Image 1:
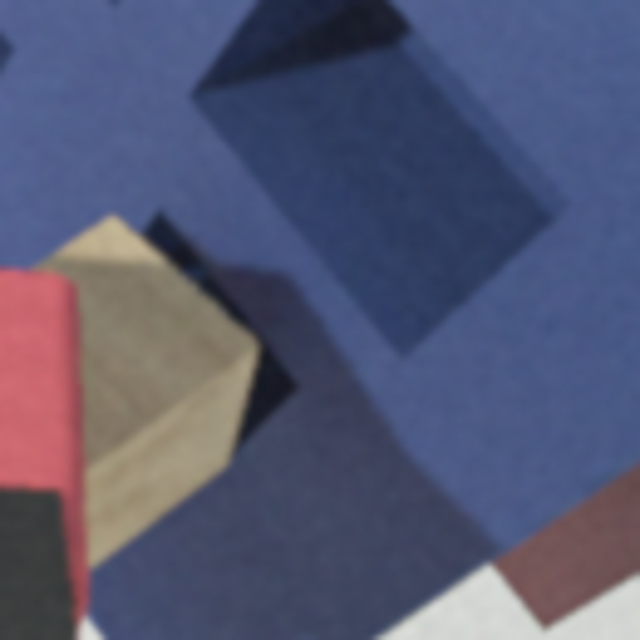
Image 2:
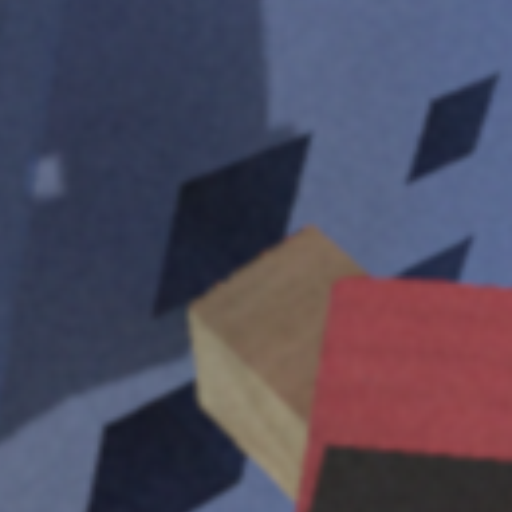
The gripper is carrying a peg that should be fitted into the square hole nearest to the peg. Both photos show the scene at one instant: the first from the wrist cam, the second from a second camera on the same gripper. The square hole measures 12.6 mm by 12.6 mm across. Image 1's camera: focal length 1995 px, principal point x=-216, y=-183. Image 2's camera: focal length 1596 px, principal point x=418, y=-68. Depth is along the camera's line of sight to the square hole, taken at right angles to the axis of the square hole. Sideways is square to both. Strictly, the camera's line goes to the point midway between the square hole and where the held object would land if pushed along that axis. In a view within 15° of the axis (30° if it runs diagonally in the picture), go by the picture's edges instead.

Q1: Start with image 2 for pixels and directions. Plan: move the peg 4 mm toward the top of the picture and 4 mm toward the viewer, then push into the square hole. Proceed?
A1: Not yet. Tilt the peg's rear end 2 deg away from the viewer, pivoting on its tip. Roll it 16 deg clockwise, as seen from its rear end. Then make that move, and push it straight in.

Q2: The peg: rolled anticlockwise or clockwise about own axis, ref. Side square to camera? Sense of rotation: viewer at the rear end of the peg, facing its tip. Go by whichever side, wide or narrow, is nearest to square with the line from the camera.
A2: clockwise
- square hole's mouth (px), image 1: x=189, y=340
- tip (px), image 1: x=177, y=335
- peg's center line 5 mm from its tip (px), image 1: x=114, y=379
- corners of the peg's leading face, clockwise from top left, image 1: x=127, y=224, x=256, y=340, x=228, y=445, x=107, y=330
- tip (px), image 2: x=250, y=309
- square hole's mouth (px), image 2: x=233, y=224
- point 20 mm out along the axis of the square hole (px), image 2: x=427, y=400
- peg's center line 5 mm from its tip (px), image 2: x=294, y=351
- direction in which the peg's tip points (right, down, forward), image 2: [-0.68, -0.47, 0.56]
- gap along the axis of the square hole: 4 mm
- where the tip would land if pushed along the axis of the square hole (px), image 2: x=218, y=278
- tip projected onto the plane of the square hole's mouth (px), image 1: x=223, y=306
